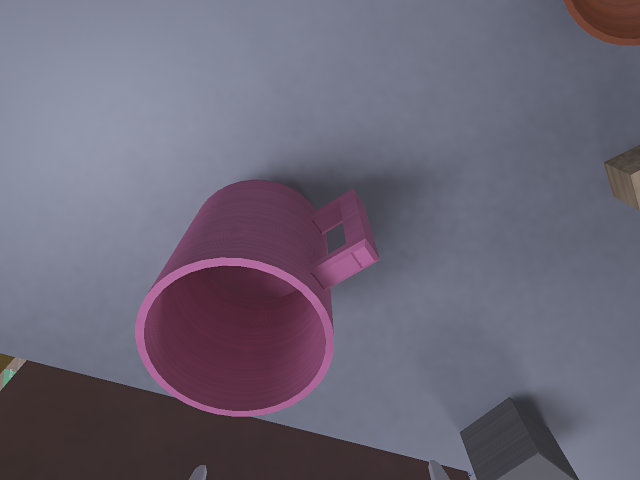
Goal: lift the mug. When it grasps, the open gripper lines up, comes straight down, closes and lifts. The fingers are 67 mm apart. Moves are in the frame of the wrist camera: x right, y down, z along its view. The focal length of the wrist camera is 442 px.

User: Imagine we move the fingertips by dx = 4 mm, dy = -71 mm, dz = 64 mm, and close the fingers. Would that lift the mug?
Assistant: No.

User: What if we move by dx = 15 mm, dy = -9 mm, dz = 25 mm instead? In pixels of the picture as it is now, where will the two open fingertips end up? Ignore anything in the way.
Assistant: (267, 406) and (454, 402)
